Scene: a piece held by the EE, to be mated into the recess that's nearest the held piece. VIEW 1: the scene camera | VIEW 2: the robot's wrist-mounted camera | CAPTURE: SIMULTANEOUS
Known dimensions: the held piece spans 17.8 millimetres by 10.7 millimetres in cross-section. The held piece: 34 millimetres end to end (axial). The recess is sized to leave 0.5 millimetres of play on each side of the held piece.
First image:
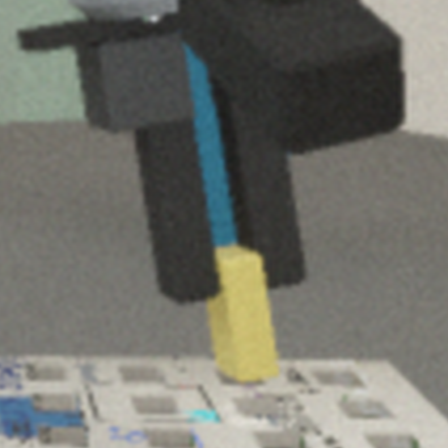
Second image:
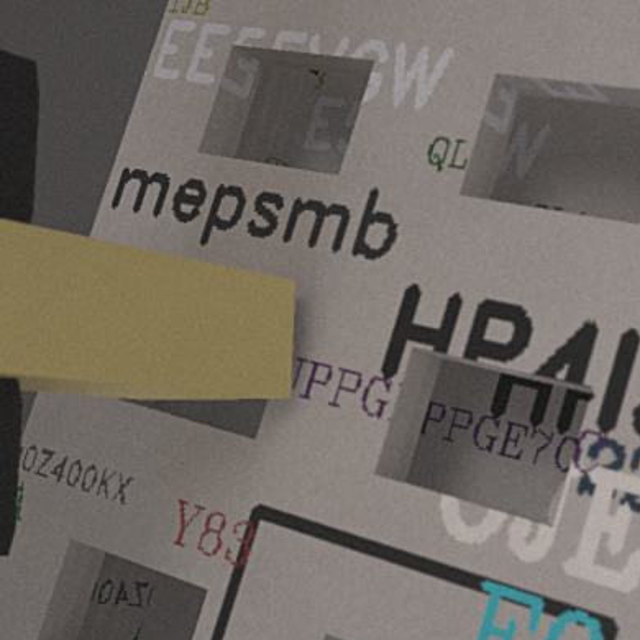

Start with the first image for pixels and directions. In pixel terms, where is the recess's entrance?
[238, 376]
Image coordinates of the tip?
[248, 372]
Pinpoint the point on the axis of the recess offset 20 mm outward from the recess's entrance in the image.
[237, 305]
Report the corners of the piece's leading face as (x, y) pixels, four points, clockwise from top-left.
[219, 369], [253, 363], [277, 376], [241, 382]
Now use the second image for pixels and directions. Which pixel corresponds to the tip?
[222, 342]
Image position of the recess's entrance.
[202, 359]
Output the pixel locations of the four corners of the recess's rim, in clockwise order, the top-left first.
[153, 286], [293, 318], [255, 439], [116, 398]
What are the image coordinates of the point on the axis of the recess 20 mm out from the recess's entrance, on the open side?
[19, 303]
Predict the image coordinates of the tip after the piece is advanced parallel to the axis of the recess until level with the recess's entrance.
[237, 347]
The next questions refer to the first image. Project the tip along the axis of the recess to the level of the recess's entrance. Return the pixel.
[248, 379]
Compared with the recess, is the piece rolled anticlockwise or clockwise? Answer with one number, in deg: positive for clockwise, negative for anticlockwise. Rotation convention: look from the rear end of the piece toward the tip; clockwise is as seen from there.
-12
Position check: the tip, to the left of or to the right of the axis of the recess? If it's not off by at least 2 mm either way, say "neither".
right
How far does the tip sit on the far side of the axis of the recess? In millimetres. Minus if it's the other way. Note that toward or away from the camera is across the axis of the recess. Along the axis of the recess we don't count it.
-3.4
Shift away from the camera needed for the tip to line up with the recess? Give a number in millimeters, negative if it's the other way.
3.4
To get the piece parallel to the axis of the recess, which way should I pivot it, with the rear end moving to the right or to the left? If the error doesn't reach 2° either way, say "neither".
right
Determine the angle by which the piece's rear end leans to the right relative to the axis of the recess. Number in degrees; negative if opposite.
-8
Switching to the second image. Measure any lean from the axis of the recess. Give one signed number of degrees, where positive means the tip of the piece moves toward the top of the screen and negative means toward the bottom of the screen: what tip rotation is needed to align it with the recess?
-8
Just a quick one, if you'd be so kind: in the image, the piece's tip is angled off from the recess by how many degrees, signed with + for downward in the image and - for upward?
-8°
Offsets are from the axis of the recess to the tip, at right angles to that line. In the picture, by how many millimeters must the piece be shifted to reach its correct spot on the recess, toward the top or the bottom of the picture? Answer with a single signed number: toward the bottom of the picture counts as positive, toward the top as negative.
+2.1 mm
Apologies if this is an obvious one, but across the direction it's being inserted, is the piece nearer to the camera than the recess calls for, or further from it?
nearer
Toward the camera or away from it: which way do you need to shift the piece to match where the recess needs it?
Away
